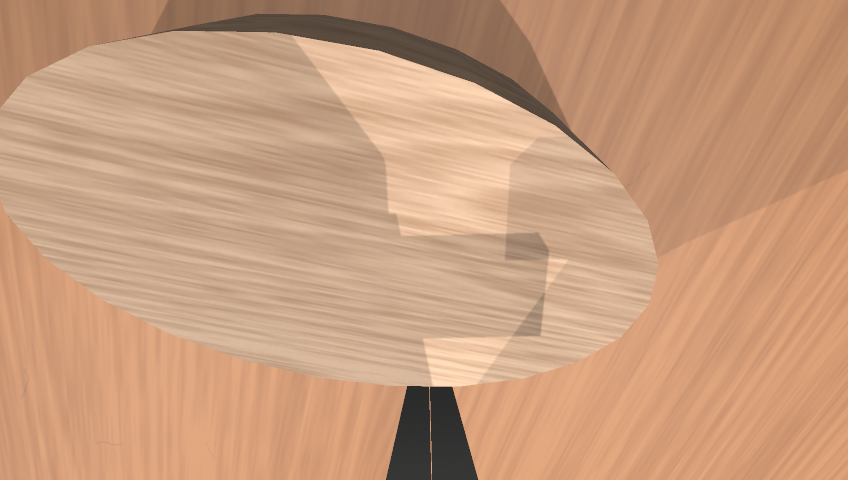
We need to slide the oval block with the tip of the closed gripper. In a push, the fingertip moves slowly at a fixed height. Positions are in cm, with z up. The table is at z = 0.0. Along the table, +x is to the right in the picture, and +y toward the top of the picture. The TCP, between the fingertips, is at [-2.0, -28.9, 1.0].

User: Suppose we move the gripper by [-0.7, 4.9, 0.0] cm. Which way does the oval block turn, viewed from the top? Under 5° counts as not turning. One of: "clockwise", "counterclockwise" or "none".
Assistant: counterclockwise

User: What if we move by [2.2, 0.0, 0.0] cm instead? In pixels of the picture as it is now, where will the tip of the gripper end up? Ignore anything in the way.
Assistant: [508, 389]
